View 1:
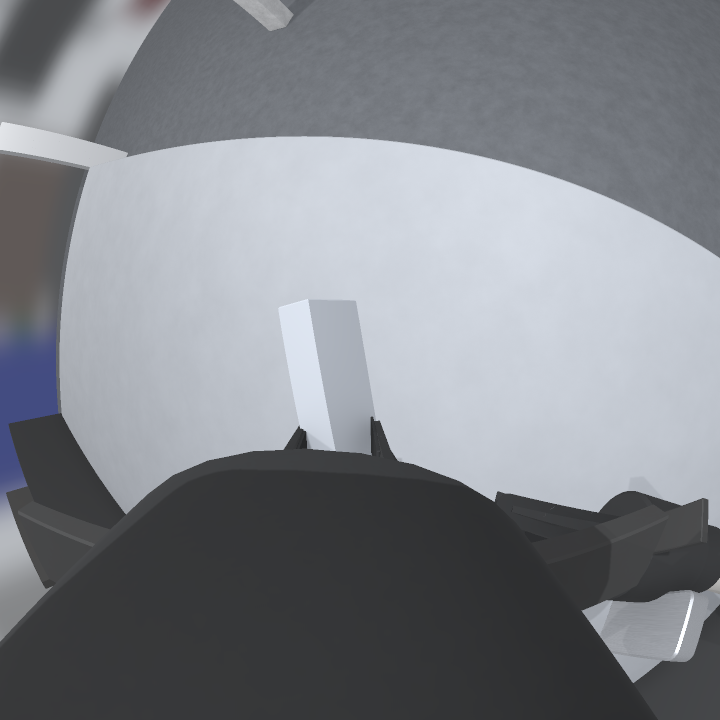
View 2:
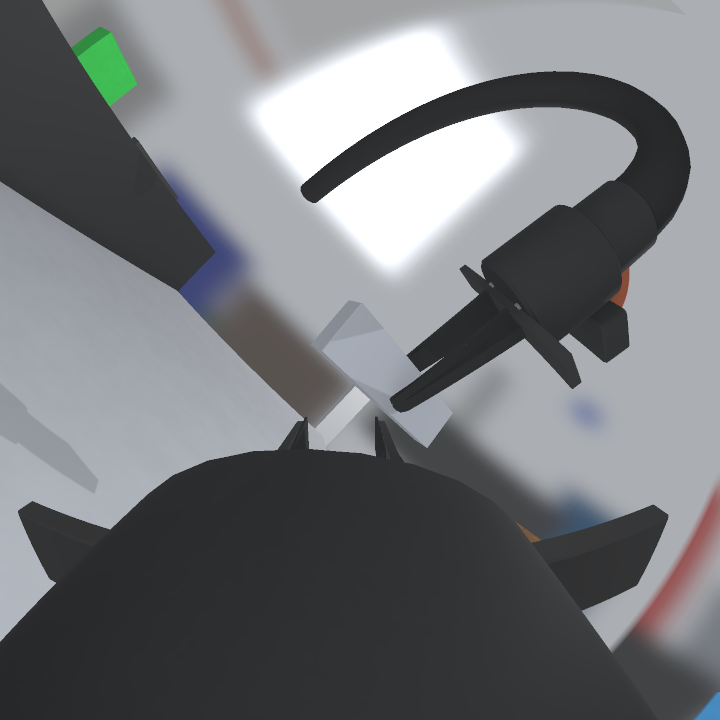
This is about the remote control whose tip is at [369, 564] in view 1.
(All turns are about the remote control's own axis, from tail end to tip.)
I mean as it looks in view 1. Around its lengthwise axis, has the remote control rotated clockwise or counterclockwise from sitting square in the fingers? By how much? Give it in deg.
30 degrees clockwise

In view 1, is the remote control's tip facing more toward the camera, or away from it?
away

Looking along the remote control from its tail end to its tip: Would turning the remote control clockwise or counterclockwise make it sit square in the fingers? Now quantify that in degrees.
30 degrees counterclockwise
